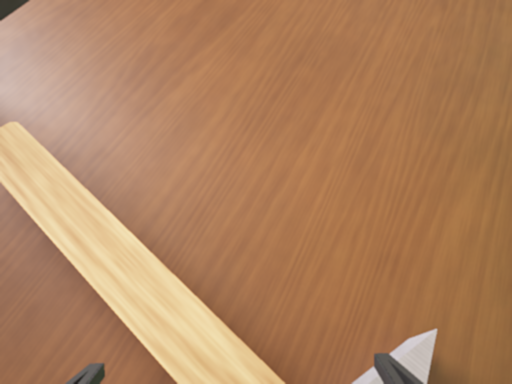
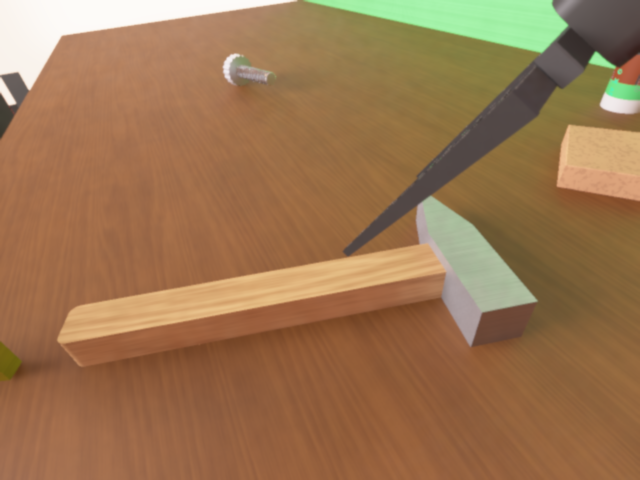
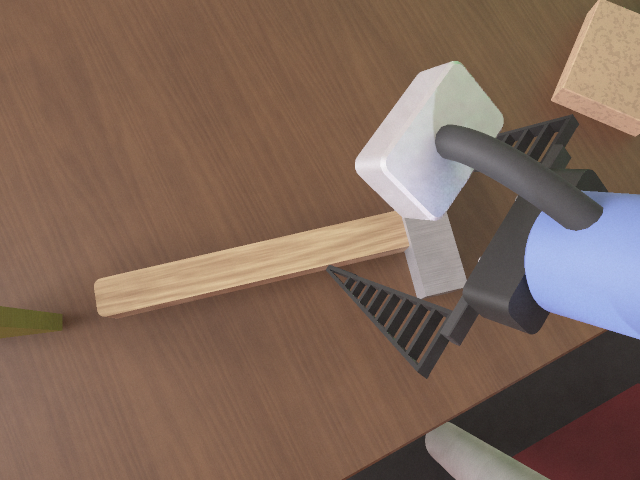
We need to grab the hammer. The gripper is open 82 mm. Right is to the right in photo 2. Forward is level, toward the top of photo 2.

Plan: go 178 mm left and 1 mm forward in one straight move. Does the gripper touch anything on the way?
No
